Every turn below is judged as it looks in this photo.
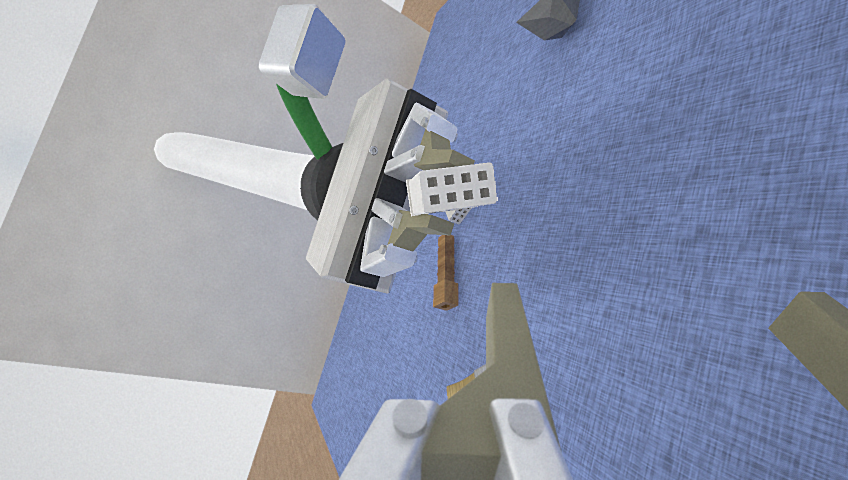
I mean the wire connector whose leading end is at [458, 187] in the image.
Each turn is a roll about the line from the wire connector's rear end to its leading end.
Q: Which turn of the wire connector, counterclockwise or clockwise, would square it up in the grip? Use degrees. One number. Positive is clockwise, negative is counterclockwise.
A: 27
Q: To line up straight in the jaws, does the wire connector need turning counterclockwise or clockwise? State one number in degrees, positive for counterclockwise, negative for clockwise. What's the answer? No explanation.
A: -27
